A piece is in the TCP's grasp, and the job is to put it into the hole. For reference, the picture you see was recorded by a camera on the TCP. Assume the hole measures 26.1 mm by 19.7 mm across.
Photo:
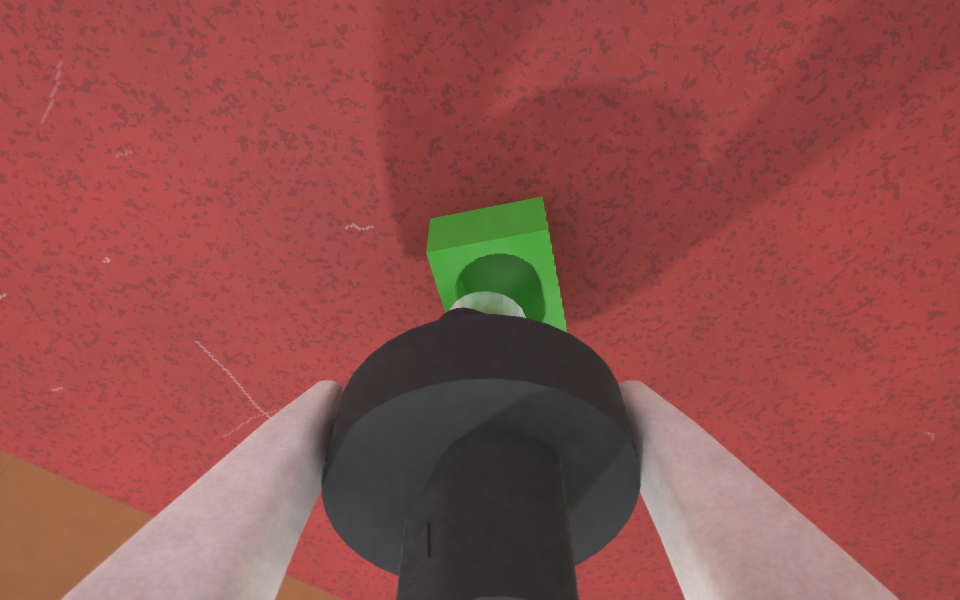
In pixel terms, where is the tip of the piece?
[479, 331]
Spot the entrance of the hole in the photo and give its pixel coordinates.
[501, 301]
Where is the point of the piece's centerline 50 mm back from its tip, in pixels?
[479, 516]
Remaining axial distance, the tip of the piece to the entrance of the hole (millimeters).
5.7 mm
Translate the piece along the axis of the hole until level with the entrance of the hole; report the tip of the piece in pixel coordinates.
[479, 316]
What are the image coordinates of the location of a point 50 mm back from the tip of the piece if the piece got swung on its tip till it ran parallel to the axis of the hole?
[479, 516]
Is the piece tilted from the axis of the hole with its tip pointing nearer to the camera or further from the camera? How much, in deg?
0 degrees
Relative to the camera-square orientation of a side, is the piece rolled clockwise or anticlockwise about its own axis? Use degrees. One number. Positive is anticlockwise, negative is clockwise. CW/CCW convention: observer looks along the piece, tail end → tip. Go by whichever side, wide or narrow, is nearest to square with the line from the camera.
-23
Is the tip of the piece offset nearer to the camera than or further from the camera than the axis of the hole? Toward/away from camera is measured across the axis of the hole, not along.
further
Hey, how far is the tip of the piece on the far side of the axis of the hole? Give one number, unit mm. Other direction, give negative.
+4.4
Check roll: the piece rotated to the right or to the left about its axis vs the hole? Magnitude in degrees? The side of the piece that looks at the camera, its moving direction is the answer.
right, 36 degrees
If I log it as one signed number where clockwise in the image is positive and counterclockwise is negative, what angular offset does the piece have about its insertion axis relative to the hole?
36°
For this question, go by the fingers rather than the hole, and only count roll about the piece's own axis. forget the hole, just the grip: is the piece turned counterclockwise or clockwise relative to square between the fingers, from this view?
clockwise
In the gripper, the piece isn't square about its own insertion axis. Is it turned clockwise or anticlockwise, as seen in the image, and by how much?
clockwise, 23°
